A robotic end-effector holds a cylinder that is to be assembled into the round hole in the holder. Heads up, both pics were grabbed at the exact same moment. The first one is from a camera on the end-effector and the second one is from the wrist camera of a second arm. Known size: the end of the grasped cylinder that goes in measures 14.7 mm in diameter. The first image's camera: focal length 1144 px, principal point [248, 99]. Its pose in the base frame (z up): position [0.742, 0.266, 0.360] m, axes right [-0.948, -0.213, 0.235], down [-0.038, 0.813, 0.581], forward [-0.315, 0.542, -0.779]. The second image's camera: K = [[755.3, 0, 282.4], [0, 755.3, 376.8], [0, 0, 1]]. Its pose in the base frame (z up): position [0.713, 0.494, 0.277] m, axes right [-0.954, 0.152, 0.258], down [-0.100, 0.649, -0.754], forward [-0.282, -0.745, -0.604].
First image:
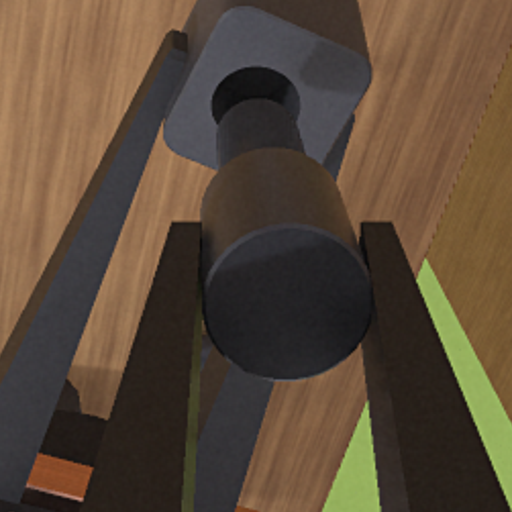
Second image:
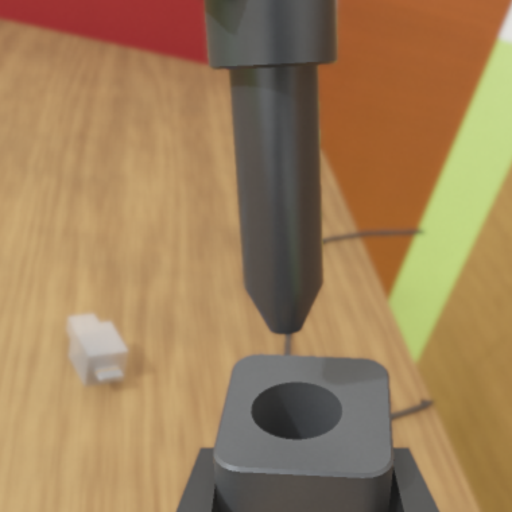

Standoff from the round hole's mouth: 16 mm
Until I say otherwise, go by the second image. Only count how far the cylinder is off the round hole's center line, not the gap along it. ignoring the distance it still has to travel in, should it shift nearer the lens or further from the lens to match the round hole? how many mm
nearer the lens, 5 mm
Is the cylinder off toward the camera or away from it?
away
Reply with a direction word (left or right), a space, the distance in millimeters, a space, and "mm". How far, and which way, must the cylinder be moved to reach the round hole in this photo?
right 2 mm
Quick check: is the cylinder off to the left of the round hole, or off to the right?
It's off to the left.
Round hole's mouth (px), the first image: [255, 106]
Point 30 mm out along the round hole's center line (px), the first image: [256, 189]
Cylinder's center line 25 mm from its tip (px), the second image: [279, 192]
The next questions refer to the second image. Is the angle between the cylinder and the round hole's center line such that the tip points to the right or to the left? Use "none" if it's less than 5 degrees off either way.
none
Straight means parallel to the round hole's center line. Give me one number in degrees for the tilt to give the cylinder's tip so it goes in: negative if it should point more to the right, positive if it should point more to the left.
+2°
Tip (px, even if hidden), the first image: [255, 124]
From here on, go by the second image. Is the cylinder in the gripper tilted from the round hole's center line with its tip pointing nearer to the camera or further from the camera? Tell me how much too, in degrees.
13 degrees nearer
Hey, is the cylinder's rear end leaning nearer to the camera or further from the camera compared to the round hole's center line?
Further
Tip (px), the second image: [285, 329]
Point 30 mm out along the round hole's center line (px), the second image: [296, 272]
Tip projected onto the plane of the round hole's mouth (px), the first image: [254, 84]
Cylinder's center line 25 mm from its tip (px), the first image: [263, 168]
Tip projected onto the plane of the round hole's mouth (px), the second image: [286, 395]
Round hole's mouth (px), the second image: [296, 409]
